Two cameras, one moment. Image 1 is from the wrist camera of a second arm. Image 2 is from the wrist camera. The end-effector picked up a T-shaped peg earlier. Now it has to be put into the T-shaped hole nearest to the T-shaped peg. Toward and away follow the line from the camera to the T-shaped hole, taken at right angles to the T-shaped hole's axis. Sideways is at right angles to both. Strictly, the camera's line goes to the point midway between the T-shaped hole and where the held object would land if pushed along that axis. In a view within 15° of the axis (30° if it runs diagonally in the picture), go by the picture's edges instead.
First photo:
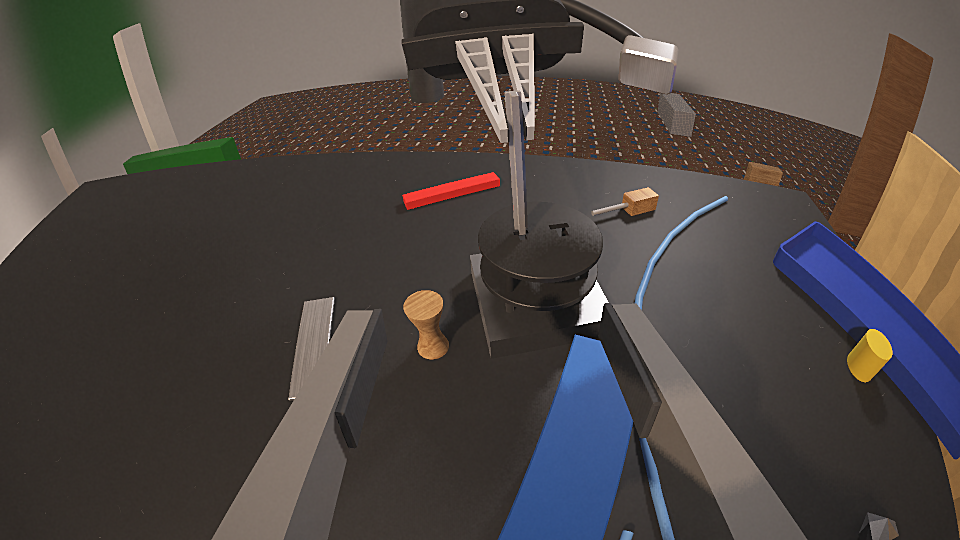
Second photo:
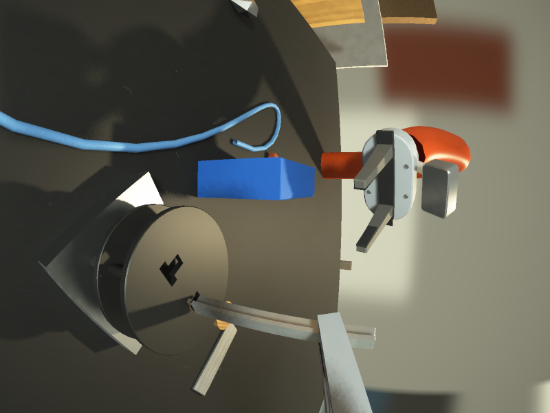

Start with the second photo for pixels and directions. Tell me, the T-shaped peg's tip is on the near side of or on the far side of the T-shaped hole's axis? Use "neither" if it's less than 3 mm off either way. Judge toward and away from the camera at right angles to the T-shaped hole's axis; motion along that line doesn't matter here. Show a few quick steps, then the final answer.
The second photo: leading end at (196, 302), T-shaped hole at (194, 299)
The first photo: leading end at (521, 231), T-shaped hole at (522, 235)
Let g be the gap along the axis, d the offset away from the second photo's camera, and s the offset downward in the second photo
s ≈ 1.1 mm
In the second photo it looks 1.4 mm out along the axis: 0.8 g + 0.6 d = 1.4
In the first photo it looks 2.5 mm out along the axis: 0.8 g - 0.39 d + 0.46 s = 2.5
Solving: g = 2.2 mm, d = -0.6 mm
Answer: neither
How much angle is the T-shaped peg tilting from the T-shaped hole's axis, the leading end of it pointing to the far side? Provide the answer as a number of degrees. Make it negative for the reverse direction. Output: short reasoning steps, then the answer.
If it were straight, the T-shaped peg would be seen about 54° from end-on
It's seen about 57° from end-on
Its tail end leans 57 - 54 = 3° to the far side, so its leading end points to the near side
Answer: -3
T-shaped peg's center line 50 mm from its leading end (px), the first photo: (517, 155)
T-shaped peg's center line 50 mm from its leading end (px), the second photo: (295, 326)
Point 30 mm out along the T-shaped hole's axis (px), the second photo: (247, 314)
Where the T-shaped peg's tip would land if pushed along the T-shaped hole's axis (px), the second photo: (193, 301)
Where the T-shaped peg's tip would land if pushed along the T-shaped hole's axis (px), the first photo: (521, 234)
